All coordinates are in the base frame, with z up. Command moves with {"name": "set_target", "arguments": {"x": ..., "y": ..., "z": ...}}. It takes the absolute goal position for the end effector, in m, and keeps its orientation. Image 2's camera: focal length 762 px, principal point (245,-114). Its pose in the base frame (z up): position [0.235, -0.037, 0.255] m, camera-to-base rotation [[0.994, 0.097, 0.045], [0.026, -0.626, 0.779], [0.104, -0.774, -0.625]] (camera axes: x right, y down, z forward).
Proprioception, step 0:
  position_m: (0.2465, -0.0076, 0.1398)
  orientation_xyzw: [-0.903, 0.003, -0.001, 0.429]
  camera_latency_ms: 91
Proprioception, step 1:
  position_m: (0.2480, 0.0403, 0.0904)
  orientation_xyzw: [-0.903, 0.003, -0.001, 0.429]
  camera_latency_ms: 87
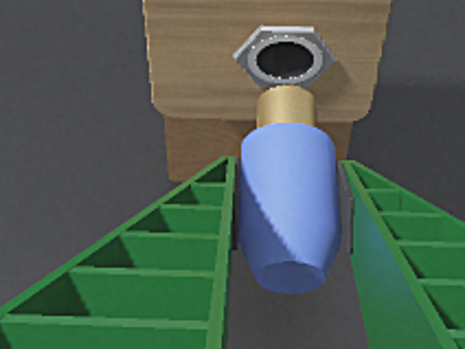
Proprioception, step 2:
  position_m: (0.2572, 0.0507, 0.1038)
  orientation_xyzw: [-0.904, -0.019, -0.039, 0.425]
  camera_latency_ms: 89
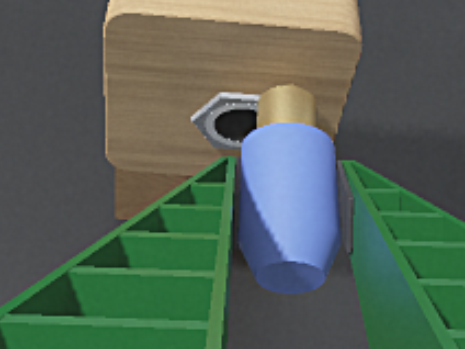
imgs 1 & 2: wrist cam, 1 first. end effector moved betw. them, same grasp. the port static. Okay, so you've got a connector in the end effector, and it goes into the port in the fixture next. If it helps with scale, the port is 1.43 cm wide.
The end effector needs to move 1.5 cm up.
{"name": "set_target", "arguments": {"x": 0.2572, "y": 0.0507, "z": 0.1188}}
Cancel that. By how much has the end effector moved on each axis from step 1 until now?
(0.0092, 0.0104, 0.0134)
